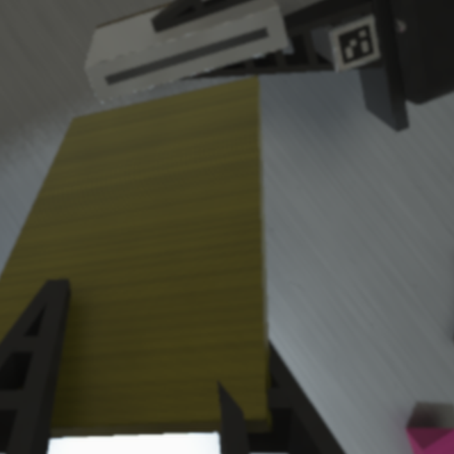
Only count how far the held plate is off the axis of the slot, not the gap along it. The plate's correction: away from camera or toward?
Toward the camera.
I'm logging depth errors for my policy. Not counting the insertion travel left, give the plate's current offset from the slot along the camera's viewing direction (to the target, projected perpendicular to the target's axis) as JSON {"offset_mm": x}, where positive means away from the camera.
{"offset_mm": 1.0}
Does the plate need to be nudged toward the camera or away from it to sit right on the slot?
Toward it
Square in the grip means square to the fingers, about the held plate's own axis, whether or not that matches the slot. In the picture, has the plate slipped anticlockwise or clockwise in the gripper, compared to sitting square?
anticlockwise
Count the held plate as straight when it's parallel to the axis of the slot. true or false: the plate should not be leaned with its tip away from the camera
false
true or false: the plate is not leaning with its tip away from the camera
true
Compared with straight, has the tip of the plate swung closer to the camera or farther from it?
closer
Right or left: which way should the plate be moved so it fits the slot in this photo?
right
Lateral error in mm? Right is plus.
-8.1 mm
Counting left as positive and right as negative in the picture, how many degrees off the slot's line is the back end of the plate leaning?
8°
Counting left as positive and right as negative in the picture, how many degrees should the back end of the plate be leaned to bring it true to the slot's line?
-8°
